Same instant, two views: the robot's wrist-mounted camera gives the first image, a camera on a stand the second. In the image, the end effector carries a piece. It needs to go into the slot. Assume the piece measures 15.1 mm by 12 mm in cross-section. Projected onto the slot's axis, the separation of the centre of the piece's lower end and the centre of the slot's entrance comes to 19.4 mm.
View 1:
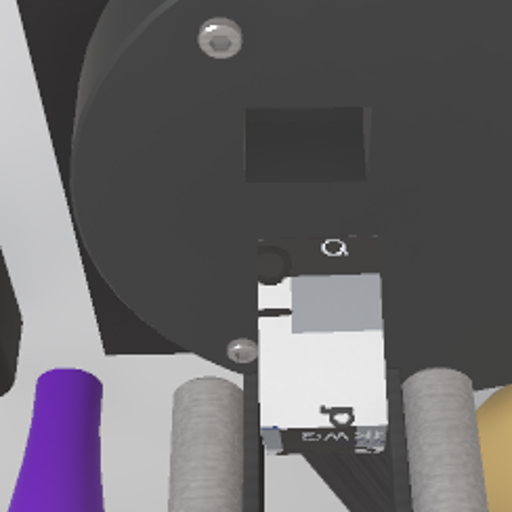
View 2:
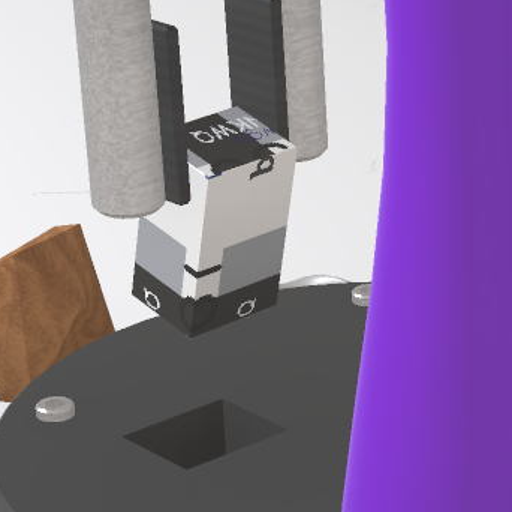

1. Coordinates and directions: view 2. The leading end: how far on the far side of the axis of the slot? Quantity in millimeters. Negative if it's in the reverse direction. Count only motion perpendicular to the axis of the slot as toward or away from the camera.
0.3
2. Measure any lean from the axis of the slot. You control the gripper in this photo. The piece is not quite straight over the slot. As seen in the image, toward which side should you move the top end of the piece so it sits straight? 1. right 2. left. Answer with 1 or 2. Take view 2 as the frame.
2
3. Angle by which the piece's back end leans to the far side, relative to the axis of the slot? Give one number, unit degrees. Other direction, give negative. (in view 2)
-11
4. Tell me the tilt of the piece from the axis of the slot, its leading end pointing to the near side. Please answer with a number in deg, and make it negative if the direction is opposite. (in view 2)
-11
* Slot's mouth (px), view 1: [306, 146]
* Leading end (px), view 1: [318, 257]
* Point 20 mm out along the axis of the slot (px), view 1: [310, 259]
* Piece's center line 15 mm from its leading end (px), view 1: [322, 366]
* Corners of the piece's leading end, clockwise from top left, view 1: [257, 238], [378, 234], [375, 274], [263, 278]
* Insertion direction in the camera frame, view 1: [-0.04, -0.84, 0.54]
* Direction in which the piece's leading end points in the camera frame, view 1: [-0.03, -0.95, 0.32]
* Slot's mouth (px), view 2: [205, 433]
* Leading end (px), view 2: [204, 300]
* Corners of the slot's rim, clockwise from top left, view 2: [121, 436], [222, 398], [288, 429], [186, 469]
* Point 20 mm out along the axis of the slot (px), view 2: [196, 297]
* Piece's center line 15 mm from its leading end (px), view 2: [215, 205]
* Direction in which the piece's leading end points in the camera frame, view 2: [-0.18, 0.80, 0.58]
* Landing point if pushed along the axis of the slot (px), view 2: [212, 431]
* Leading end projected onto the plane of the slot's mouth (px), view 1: [314, 148]
